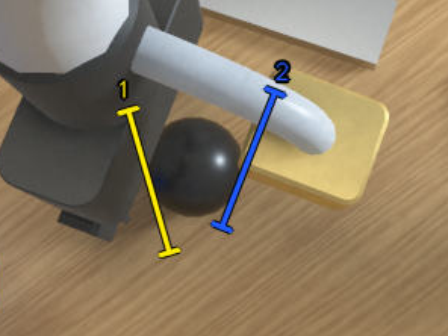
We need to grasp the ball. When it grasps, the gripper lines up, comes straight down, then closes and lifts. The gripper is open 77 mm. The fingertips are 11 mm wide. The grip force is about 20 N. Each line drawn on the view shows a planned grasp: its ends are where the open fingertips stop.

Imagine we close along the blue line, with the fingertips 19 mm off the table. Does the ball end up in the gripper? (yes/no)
no
